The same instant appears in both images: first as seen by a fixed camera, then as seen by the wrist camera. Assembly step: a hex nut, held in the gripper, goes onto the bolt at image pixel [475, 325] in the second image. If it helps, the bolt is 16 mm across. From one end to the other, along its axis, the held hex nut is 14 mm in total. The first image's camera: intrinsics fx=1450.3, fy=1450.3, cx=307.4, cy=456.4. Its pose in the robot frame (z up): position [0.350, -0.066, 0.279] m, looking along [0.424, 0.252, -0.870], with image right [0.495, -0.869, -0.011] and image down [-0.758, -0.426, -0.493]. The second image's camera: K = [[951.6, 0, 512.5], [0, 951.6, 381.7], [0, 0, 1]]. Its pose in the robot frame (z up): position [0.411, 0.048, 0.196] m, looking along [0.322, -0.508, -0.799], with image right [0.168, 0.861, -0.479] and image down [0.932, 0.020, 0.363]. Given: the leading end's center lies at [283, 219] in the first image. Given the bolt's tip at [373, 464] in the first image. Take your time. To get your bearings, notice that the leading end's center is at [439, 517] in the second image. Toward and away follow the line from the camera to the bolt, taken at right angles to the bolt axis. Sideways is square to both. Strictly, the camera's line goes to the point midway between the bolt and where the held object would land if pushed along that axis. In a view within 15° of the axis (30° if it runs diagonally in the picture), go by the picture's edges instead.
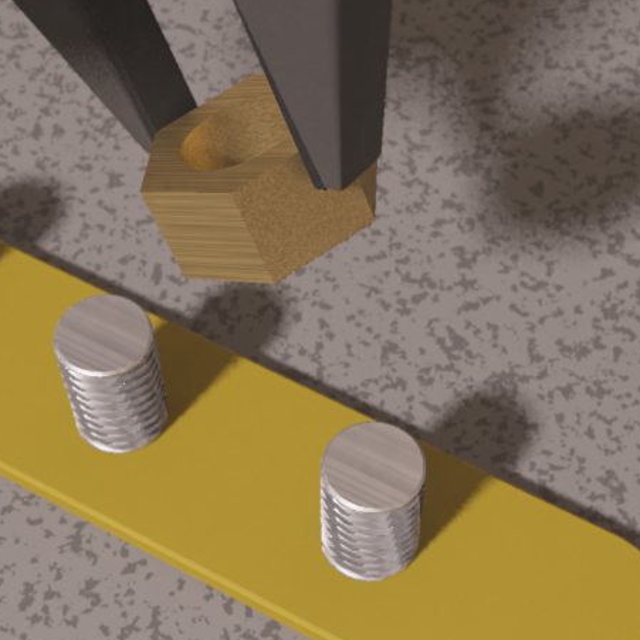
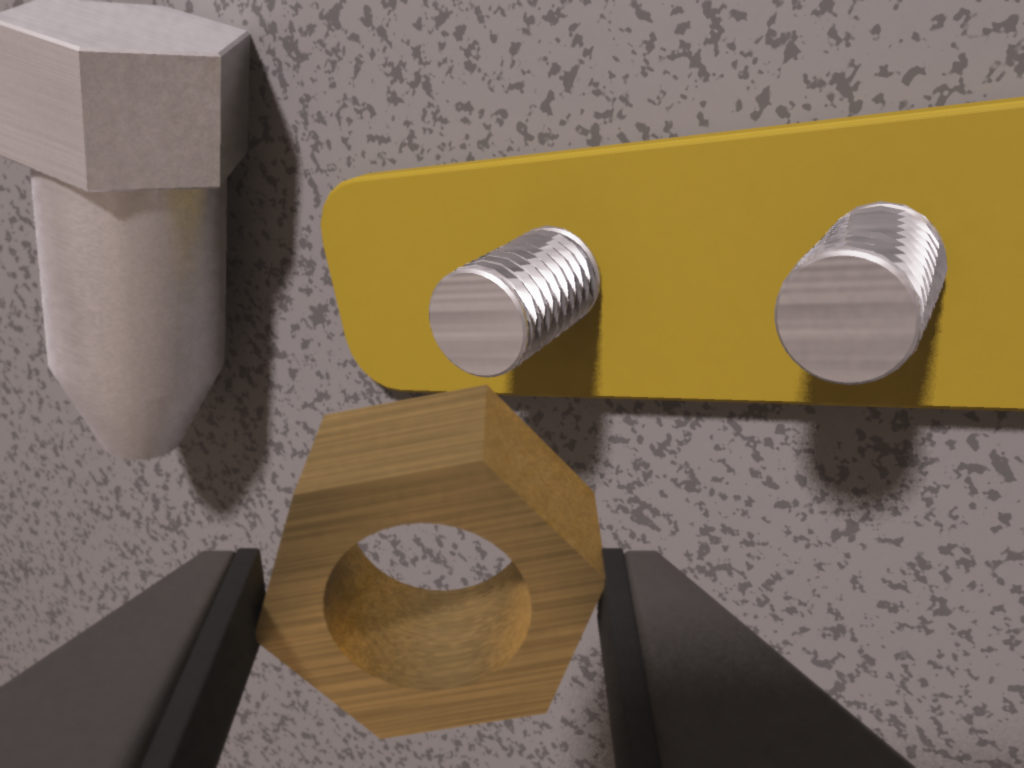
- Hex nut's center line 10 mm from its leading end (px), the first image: [253, 154]
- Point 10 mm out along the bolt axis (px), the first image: [375, 430]
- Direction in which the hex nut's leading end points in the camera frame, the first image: [0.36, 0.71, 0.60]
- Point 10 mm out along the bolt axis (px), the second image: [434, 350]
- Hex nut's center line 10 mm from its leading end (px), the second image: [430, 583]
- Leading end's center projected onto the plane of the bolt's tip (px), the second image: [604, 372]
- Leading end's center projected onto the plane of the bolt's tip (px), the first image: [289, 381]
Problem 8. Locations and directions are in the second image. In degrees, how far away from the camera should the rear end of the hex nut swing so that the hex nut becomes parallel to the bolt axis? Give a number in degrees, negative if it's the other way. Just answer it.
21.5
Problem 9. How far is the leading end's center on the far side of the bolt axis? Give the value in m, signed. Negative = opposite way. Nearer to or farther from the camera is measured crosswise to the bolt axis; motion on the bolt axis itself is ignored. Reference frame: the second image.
-0.0121
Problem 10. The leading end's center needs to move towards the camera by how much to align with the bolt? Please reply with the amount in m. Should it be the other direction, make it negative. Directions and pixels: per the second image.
-0.0121
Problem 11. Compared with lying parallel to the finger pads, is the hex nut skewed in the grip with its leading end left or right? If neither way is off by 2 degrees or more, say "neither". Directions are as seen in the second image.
neither
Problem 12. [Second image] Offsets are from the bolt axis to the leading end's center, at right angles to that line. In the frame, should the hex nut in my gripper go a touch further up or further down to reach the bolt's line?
up
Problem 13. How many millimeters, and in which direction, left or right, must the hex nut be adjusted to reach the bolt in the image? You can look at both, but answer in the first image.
12.6 mm, right
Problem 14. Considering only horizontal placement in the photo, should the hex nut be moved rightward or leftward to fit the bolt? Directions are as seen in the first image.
It should be moved rightward.
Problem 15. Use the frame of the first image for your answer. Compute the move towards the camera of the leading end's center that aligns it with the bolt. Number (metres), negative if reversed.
0.0144
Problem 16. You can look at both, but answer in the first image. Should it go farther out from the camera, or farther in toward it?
Farther in toward the camera, 14.4 mm.
